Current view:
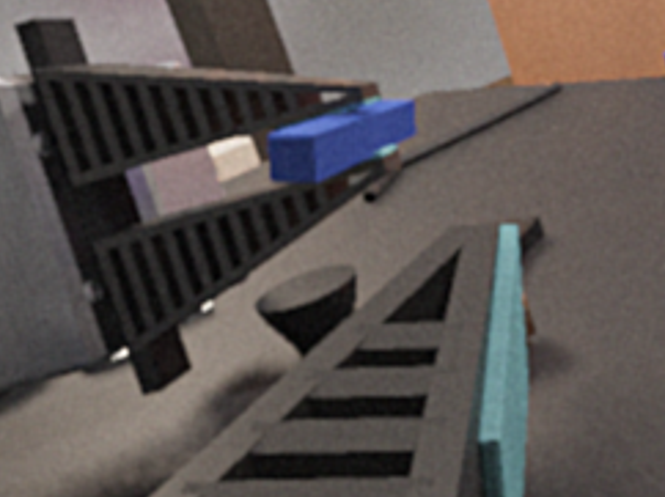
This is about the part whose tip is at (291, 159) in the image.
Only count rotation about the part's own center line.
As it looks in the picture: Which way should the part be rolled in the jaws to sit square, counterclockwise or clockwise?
Counterclockwise
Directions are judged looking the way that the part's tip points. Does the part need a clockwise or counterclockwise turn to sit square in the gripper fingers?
Clockwise
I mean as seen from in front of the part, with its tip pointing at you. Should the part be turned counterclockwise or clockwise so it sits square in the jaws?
Counterclockwise
